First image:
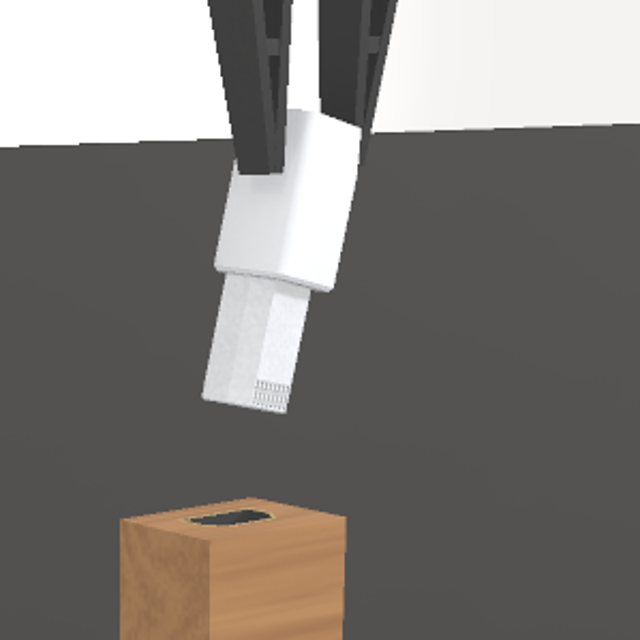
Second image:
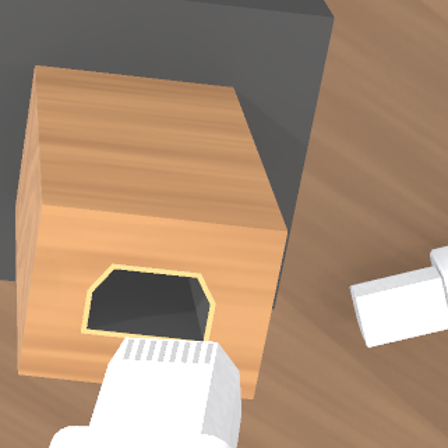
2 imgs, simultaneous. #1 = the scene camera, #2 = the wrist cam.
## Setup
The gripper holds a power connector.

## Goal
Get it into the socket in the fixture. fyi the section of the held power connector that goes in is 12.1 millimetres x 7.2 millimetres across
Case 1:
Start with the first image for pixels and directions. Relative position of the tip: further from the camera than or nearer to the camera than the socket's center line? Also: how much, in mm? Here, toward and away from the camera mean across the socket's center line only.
2.4 mm nearer
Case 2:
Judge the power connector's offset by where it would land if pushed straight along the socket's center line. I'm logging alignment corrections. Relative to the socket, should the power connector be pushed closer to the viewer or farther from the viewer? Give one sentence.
It should be pushed farther from the viewer.
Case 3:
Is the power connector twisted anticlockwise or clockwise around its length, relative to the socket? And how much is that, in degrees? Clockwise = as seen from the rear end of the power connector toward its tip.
12° anticlockwise
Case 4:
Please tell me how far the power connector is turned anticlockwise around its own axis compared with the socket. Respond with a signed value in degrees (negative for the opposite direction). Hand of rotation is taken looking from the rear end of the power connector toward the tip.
12
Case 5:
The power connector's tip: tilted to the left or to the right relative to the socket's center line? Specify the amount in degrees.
11° left
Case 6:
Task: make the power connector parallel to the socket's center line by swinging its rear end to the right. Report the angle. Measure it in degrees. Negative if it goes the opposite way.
-11
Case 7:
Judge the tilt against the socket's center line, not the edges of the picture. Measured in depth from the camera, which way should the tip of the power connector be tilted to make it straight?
Away from the camera
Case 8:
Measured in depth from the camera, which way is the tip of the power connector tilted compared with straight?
Toward the camera
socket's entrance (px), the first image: (232, 518)
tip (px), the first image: (247, 407)
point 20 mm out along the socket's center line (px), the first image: (234, 379)
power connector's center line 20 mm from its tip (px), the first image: (276, 263)
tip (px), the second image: (174, 373)
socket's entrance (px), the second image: (150, 304)
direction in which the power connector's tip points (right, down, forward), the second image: [0.25, -0.27, 0.93]
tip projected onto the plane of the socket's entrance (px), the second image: (156, 279)
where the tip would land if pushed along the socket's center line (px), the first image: (245, 521)
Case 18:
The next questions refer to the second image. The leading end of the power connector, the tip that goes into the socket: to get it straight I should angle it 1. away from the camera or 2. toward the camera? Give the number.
2
